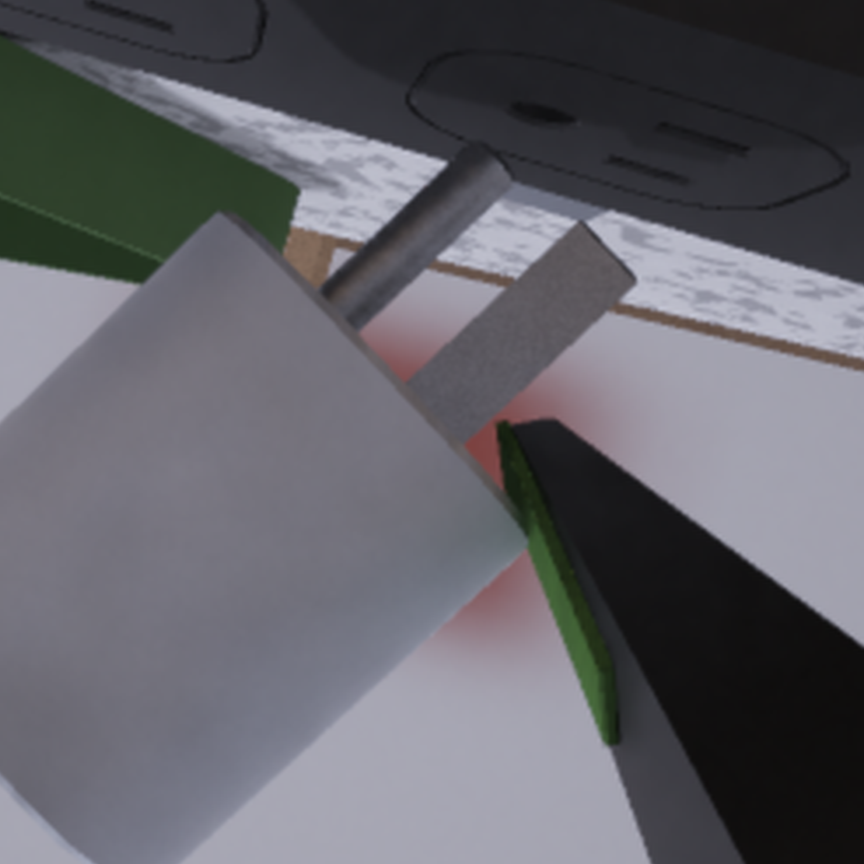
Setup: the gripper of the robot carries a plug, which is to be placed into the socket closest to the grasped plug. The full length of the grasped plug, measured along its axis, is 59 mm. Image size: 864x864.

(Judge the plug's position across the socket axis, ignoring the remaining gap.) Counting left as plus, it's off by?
3 mm

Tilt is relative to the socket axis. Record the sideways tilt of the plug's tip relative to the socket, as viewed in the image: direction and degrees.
Right, 30°
